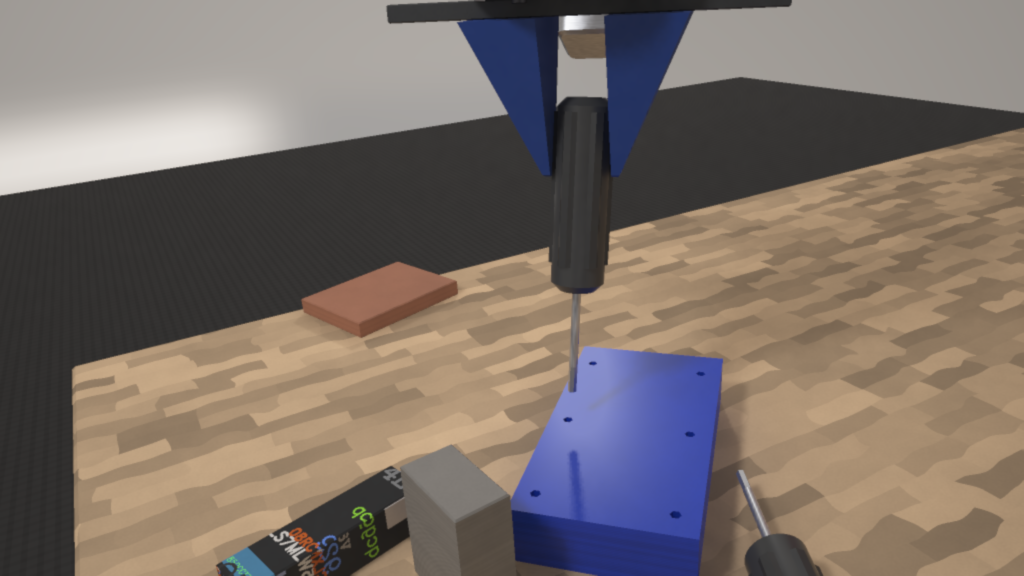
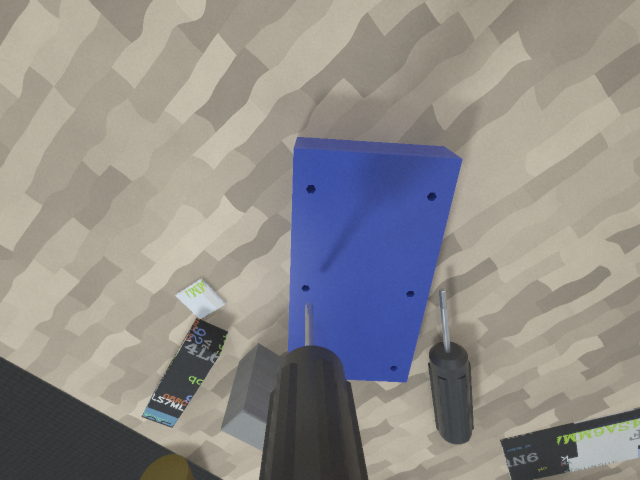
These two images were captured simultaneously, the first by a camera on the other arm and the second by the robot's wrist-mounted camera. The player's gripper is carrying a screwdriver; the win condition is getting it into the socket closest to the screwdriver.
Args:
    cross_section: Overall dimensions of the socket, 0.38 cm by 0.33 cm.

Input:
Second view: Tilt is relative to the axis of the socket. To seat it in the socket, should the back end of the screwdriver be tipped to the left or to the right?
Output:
left

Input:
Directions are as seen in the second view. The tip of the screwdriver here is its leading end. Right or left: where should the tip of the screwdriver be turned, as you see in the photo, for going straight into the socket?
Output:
right

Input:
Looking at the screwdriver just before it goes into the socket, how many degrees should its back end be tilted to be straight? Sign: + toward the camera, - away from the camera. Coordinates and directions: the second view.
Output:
-10.5°

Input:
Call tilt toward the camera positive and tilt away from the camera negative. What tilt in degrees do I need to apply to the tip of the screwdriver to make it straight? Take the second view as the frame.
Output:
+10.5°

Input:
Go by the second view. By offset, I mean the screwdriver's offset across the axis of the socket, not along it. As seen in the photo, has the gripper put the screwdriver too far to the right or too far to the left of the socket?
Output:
It has put it too far to the right.

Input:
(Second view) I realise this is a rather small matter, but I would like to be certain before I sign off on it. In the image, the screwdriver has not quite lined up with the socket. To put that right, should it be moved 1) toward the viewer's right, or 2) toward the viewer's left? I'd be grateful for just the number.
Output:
2

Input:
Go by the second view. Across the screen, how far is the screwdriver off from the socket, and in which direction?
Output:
2 mm to the right
